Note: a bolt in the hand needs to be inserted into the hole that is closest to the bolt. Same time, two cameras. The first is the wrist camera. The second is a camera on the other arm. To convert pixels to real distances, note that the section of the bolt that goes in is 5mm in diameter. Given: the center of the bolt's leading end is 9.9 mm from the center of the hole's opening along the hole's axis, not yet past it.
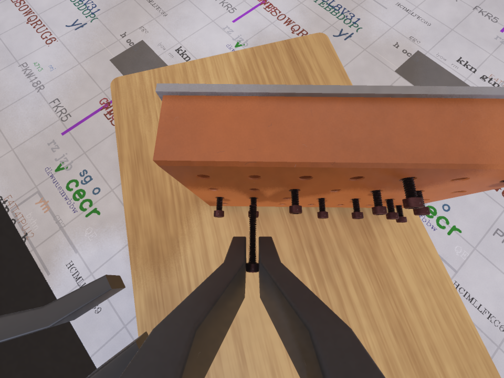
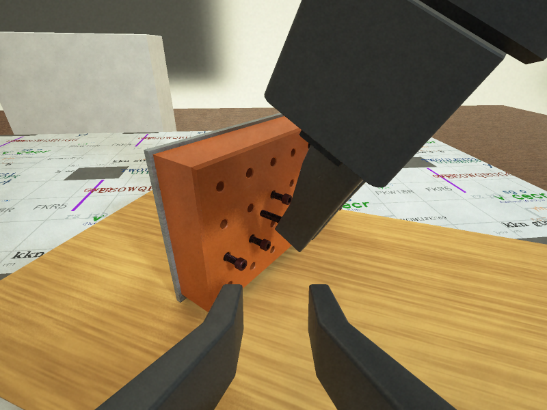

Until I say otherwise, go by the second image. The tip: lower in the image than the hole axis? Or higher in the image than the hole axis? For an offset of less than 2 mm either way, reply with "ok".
ok
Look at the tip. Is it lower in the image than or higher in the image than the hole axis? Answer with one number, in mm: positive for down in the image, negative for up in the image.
0.3
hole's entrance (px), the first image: (253, 189)
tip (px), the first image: (253, 205)
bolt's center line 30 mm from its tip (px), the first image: (252, 256)
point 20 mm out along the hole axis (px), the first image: (253, 221)
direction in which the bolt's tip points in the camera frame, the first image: [0.01, -0.96, 0.27]
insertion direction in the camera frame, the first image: [0.01, -0.96, 0.26]
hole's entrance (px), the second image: (251, 208)
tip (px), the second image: (261, 212)
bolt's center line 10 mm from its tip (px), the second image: (273, 217)
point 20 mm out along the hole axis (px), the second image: (274, 217)
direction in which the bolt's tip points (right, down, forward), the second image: [-0.81, -0.29, 0.51]
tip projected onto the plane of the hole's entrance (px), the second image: (250, 208)
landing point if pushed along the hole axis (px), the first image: (253, 189)
